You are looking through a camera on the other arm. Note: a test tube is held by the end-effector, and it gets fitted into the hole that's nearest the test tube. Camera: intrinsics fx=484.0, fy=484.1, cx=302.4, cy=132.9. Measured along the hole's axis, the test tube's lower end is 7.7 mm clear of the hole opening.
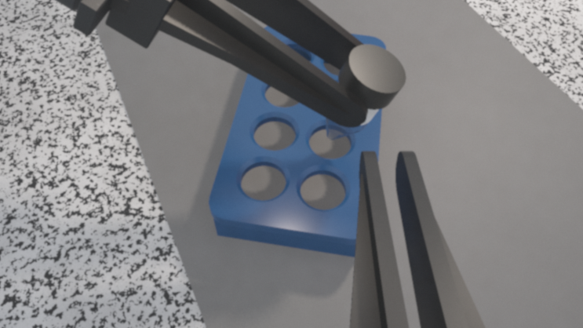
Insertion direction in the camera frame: [-0.04, 0.61, 0.79]
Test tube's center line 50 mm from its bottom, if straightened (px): (341,63)

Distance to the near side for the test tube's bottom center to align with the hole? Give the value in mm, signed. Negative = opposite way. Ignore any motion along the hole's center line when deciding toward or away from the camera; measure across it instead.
-4

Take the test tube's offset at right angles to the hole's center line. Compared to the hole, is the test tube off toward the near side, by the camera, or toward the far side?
Toward the near side, 4 mm.

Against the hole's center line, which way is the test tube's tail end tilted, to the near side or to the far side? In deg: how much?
0°
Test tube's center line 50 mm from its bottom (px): (375,71)
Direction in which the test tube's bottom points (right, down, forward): [-0.32, 0.54, 0.78]
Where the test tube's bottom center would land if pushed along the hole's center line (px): (330,144)
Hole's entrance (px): (330,139)
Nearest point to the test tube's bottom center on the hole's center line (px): (331,129)
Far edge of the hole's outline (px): (332,122)
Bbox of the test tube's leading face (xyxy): [326, 131, 336, 140]
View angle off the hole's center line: 37°
